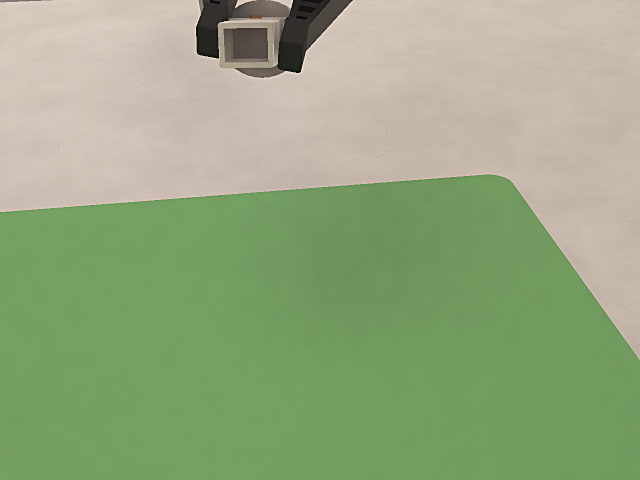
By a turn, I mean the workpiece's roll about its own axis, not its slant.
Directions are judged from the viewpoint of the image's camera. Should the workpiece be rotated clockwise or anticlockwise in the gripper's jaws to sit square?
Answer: clockwise
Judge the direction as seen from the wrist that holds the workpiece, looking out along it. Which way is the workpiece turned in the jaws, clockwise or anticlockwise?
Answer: clockwise
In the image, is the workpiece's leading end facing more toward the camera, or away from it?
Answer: toward
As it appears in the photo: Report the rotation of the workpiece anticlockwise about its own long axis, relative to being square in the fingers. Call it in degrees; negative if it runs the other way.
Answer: 10
